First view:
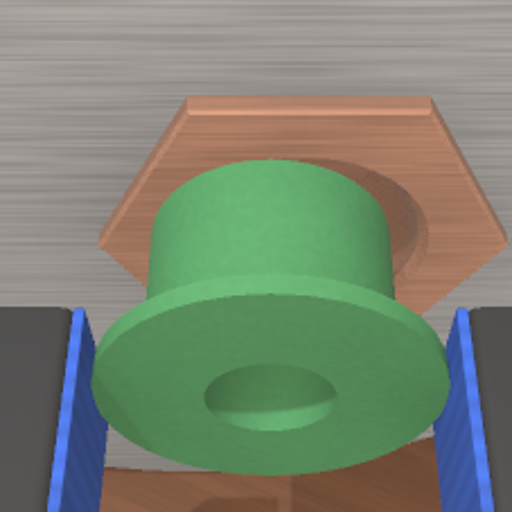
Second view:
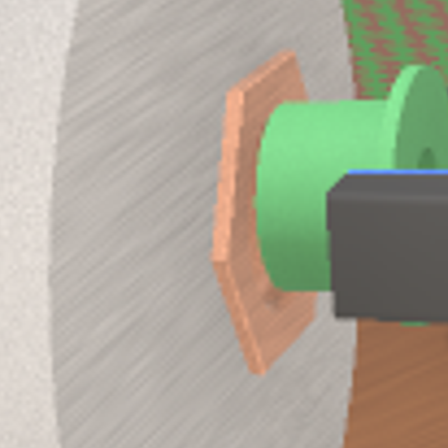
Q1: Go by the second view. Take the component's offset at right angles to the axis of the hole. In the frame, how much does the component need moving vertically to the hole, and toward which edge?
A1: 2.0 mm, toward the bottom edge

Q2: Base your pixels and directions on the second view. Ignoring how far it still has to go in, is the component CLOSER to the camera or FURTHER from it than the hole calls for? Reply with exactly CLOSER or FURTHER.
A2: CLOSER

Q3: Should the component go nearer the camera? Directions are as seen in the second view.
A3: No
